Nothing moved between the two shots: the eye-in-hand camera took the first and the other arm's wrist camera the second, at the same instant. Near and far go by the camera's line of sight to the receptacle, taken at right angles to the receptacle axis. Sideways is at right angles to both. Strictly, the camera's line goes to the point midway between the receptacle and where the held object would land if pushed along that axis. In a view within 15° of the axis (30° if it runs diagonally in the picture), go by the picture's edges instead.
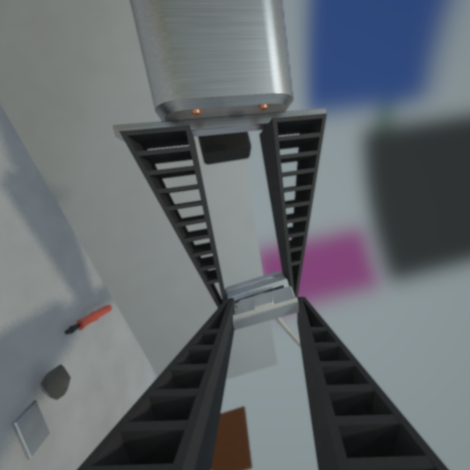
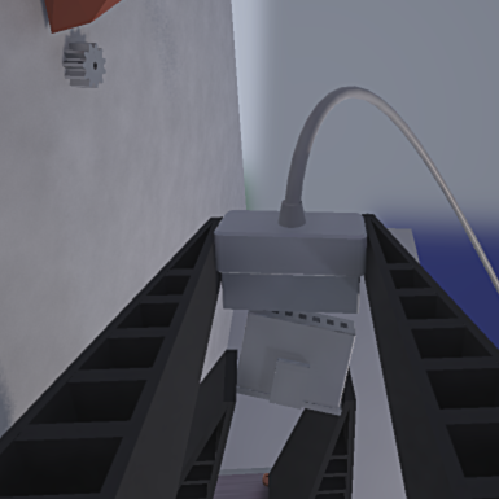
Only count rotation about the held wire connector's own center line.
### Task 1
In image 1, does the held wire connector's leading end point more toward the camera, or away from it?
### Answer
away
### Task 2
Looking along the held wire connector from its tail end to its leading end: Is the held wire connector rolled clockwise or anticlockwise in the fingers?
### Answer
anticlockwise
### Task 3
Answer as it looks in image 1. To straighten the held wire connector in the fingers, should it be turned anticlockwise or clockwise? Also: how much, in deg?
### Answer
15° clockwise
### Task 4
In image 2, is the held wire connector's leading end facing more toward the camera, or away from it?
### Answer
toward
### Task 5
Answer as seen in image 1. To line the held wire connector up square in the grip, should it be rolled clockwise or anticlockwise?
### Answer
clockwise
